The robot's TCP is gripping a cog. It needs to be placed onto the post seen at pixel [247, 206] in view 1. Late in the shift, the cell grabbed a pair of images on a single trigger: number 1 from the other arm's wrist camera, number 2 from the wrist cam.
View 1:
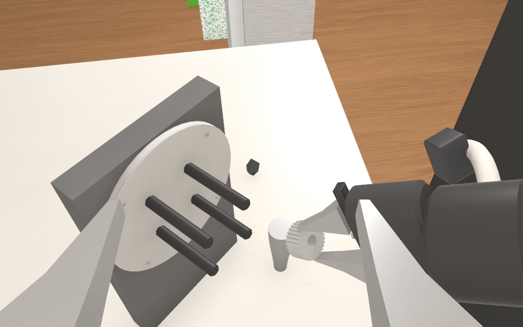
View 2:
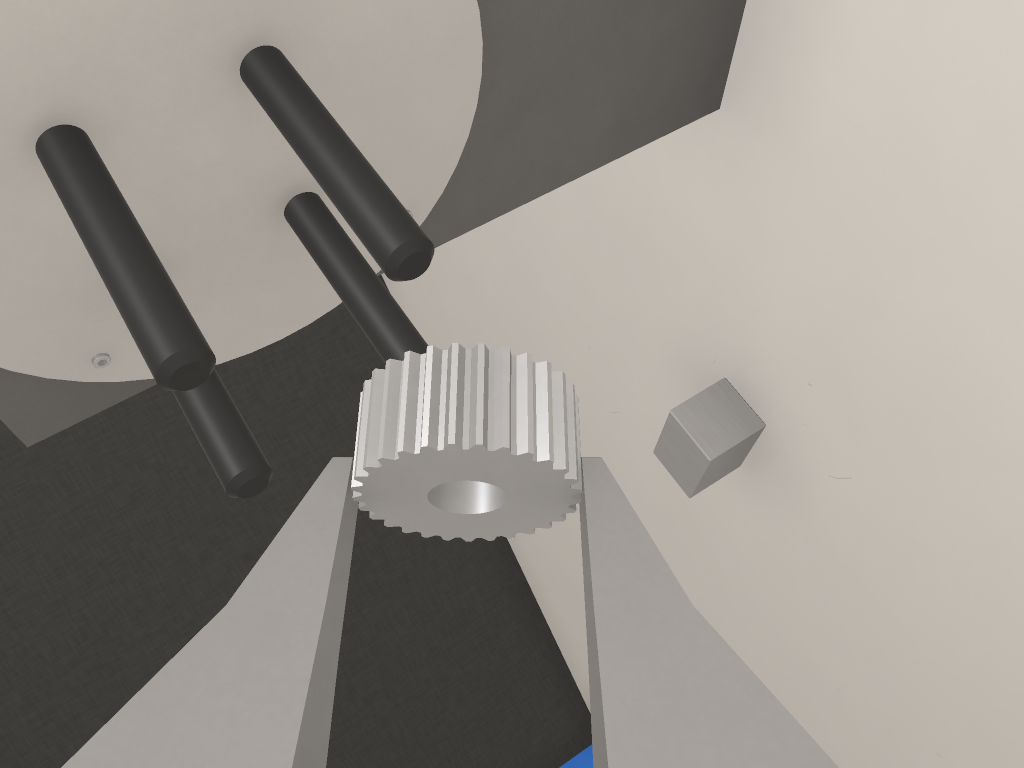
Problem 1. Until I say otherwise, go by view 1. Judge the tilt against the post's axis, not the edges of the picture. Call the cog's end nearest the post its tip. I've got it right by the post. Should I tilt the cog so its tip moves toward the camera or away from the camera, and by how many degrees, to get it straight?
Tip toward the camera, 30°
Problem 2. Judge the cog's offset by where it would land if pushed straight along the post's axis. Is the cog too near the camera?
No
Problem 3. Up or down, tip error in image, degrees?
Down 15°
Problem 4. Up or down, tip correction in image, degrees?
Up 15°
